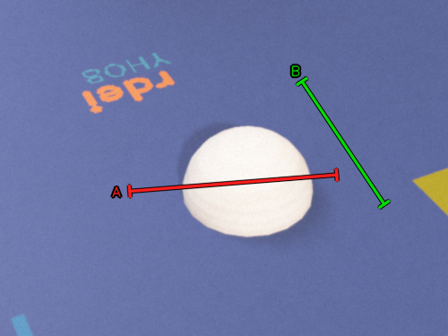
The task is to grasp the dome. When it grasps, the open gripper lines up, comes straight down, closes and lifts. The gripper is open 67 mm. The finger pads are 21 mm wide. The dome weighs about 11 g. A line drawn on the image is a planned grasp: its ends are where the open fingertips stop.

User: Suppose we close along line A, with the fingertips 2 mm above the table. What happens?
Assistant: It's held firmly, and lifts cleanly.
